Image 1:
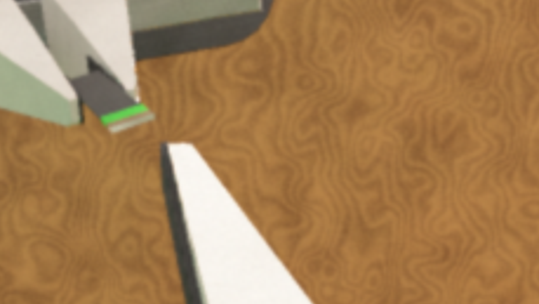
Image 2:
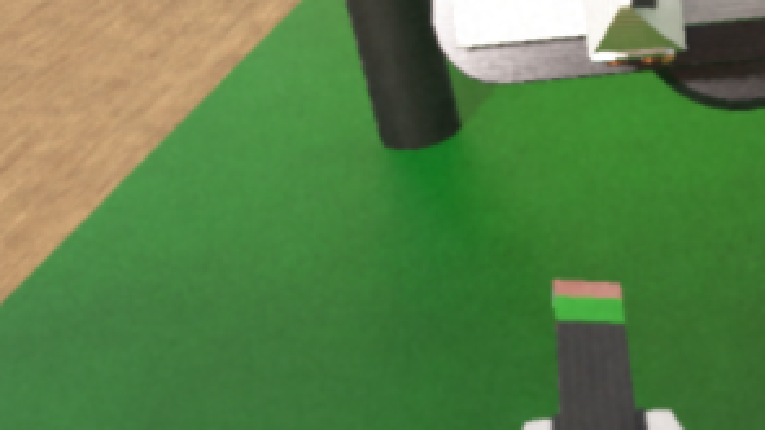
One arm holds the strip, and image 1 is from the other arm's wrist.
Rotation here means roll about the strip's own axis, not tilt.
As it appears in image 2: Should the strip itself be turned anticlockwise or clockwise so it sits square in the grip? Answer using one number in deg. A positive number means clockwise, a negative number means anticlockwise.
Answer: -8.2
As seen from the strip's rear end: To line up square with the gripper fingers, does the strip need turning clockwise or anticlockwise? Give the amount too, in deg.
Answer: anticlockwise, 8.2°
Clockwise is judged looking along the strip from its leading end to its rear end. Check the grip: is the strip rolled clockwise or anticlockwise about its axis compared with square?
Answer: anticlockwise
